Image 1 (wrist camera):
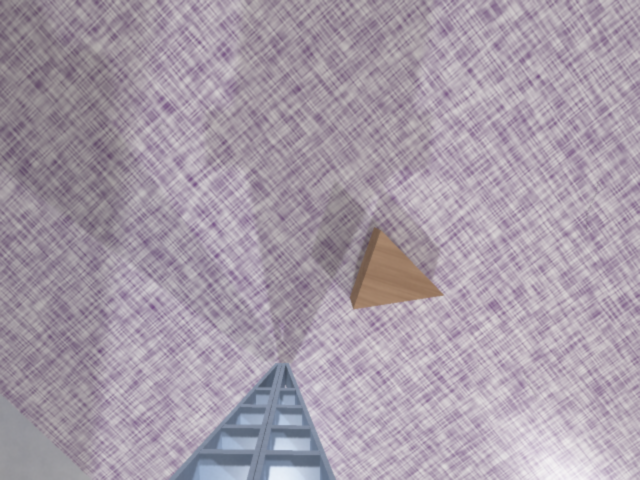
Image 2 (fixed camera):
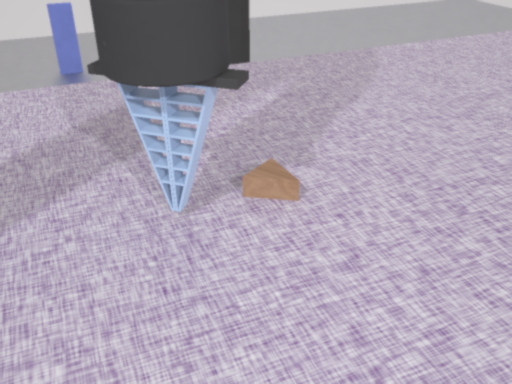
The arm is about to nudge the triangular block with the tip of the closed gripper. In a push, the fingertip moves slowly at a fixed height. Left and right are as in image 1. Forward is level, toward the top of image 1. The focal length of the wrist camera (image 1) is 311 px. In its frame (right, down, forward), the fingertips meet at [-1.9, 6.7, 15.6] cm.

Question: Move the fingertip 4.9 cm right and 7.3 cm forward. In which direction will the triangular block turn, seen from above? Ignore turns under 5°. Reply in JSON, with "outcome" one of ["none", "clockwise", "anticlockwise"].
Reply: {"outcome": "clockwise"}

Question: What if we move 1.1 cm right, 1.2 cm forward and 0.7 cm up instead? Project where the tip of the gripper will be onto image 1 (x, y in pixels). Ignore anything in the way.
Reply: [304, 358]

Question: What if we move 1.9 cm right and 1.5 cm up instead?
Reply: [319, 391]

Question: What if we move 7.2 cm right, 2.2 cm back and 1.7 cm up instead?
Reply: [436, 439]

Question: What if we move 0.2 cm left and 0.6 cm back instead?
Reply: [278, 384]
